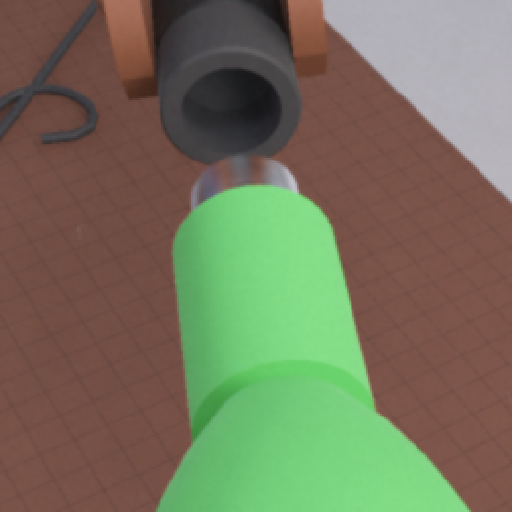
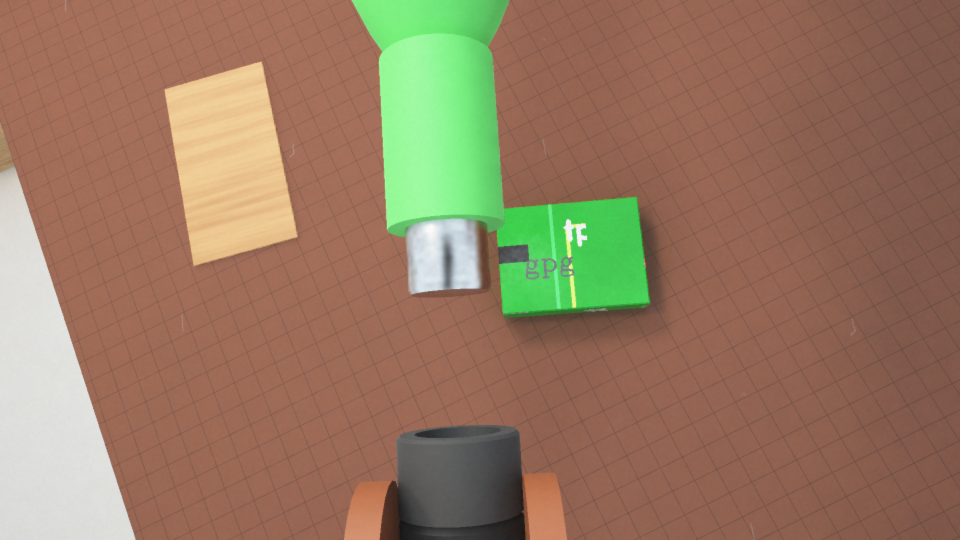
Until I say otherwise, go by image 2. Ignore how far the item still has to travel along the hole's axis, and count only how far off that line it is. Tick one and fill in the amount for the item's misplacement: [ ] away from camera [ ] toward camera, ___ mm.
Toward camera, 1.6 mm
